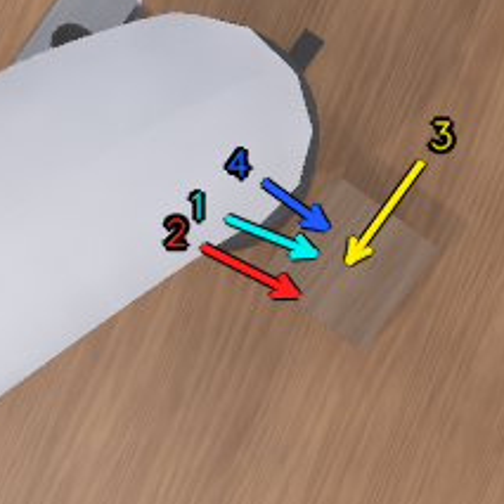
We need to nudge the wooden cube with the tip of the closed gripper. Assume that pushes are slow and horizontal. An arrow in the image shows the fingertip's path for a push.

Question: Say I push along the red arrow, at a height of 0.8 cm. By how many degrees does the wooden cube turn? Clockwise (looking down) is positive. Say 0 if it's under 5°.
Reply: -15
